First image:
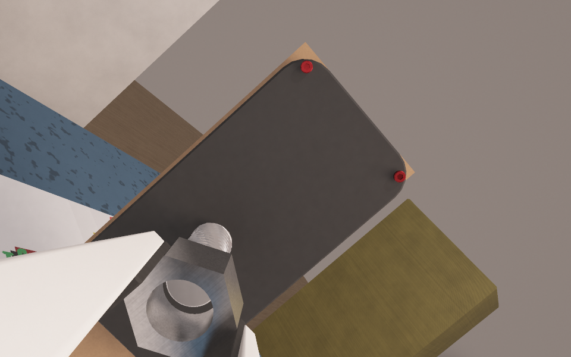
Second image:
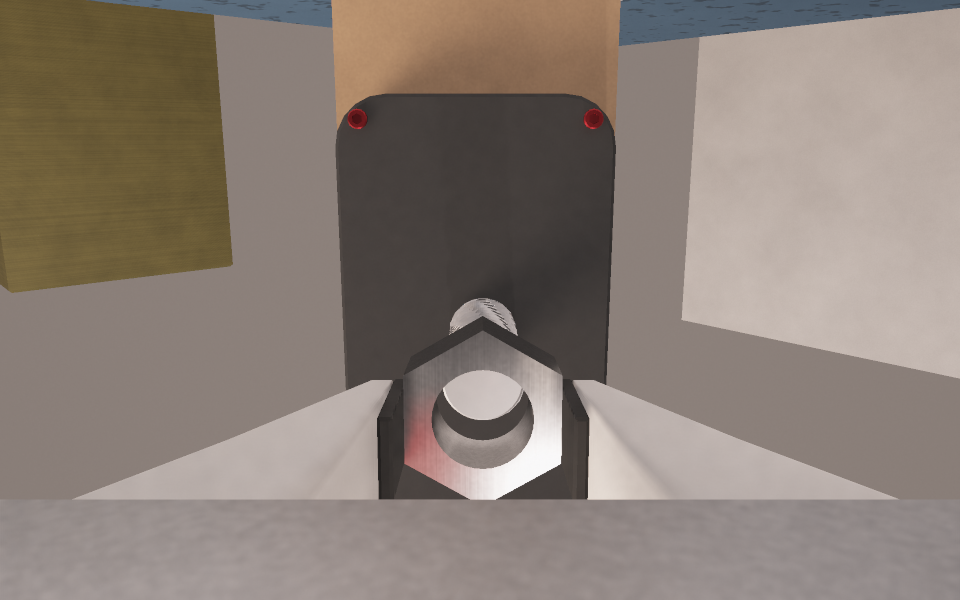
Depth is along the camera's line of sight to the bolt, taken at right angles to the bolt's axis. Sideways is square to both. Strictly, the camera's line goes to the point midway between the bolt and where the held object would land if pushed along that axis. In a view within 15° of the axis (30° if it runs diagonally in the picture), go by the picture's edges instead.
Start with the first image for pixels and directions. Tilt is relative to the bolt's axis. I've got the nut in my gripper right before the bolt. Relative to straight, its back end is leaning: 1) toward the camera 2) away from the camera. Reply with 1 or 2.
2

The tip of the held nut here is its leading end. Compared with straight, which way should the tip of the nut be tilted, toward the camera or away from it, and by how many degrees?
Away from the camera, 4°

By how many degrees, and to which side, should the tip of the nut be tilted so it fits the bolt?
2° to the left

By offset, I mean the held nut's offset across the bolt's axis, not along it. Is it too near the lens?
Yes

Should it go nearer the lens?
No
